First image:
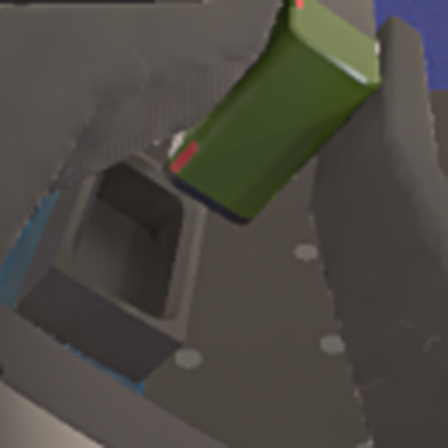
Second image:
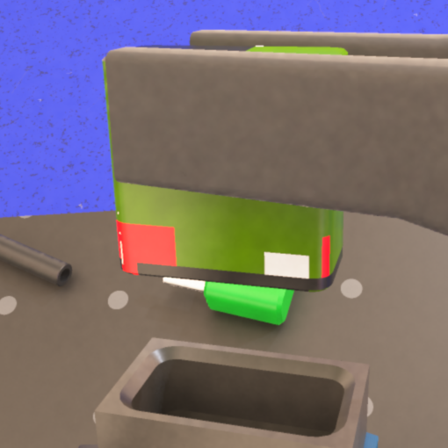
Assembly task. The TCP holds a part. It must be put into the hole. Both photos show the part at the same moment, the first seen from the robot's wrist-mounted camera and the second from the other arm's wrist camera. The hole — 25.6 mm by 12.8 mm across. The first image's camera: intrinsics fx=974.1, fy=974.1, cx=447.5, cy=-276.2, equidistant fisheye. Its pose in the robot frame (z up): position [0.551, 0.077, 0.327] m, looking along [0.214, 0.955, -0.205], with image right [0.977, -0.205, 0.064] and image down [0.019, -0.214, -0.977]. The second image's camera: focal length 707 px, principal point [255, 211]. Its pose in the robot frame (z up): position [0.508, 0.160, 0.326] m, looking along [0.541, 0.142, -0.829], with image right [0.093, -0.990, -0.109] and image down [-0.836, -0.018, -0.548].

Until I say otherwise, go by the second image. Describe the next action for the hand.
It's lined up and straight, so push it straight in.

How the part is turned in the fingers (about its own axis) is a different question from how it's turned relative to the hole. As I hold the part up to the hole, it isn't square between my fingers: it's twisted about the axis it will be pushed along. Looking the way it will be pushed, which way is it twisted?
Counterclockwise

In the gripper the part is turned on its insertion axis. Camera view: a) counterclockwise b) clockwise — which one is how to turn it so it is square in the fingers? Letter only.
b
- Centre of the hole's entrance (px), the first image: [139, 227]
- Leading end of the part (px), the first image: [213, 146]
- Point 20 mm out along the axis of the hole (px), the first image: [228, 132]
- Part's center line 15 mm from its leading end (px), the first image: [287, 65]
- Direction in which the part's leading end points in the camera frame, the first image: [-0.64, 0.77, 0.05]
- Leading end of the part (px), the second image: [232, 262]
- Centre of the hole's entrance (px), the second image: [238, 386]
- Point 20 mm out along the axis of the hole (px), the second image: [234, 238]
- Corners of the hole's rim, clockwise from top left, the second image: [162, 348], [347, 372], [332, 432], [123, 401]
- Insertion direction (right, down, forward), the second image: [0.01, 0.94, 0.33]
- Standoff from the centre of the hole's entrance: 16.9 mm
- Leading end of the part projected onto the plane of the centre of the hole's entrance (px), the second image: [236, 386]
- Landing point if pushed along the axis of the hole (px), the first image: [140, 226]
